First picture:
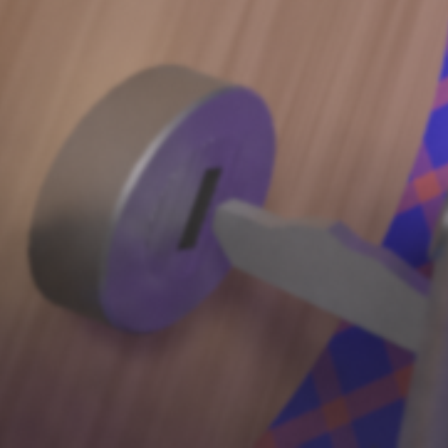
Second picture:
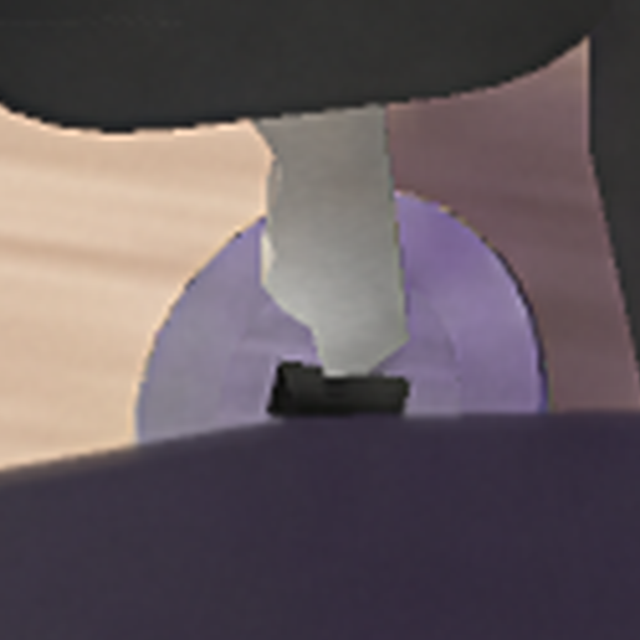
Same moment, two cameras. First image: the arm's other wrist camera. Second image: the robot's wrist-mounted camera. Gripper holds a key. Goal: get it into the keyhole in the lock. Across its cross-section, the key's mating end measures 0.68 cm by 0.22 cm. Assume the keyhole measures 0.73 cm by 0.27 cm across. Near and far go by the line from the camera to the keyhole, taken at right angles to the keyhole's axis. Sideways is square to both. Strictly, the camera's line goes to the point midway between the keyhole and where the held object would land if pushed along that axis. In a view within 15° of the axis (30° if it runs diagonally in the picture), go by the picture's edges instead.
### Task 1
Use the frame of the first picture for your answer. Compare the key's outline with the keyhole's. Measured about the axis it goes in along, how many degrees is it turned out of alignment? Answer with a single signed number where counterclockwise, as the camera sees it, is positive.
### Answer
+16 degrees
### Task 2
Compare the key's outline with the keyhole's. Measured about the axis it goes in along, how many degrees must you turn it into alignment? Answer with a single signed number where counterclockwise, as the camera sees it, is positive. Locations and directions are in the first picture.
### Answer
-16 degrees
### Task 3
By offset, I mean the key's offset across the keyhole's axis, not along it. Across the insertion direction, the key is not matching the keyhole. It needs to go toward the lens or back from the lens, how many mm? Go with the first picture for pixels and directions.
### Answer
Toward the lens, 2 mm.
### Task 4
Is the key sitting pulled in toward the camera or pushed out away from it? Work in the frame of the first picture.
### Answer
Pushed out away from the camera, 2 mm.
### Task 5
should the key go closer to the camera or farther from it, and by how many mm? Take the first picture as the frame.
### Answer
closer to the camera, 2 mm
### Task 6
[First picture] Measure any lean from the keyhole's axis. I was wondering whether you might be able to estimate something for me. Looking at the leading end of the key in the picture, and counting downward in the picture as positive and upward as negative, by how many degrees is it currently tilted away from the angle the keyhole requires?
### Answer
-4°
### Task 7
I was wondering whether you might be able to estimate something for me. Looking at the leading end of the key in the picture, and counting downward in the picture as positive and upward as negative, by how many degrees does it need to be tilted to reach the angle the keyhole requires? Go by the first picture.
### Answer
+4°
